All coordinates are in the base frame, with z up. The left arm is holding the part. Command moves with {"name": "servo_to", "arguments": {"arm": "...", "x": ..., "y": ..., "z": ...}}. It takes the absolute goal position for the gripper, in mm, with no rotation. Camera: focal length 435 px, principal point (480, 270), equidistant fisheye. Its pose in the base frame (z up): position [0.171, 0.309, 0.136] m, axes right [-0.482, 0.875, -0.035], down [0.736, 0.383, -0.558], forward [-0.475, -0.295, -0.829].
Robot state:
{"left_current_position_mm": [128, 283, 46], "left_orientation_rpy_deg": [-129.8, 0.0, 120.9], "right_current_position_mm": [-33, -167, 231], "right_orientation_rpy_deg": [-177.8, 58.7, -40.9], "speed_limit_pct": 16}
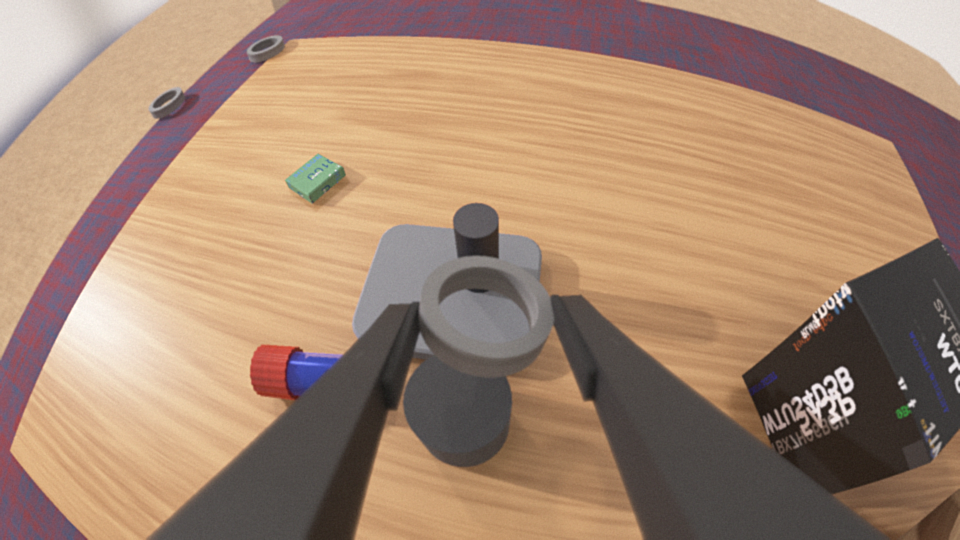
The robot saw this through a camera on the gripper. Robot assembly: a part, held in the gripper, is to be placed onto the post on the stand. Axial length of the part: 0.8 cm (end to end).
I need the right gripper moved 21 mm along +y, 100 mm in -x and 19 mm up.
{"name": "servo_to", "arguments": {"arm": "right", "x": -133, "y": -146, "z": 250}}
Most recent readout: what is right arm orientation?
[-177.8, 58.7, -40.9]
